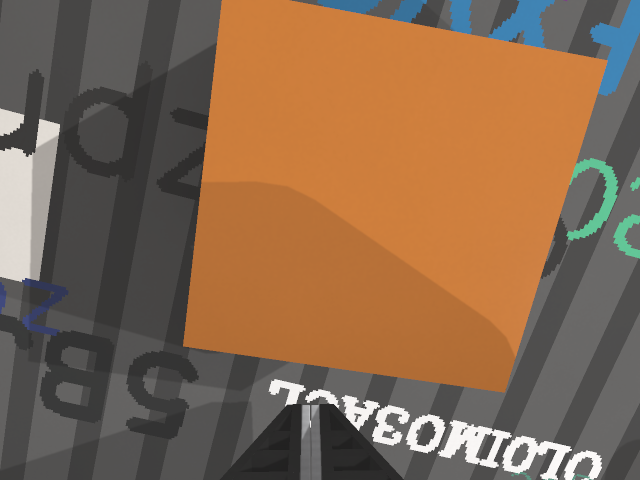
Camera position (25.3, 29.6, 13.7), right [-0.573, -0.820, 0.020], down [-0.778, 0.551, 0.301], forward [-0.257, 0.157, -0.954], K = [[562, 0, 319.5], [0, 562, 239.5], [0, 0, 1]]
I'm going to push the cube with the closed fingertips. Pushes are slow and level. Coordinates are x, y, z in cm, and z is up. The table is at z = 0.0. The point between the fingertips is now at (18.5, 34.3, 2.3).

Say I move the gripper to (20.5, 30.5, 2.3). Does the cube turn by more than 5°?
Yes.
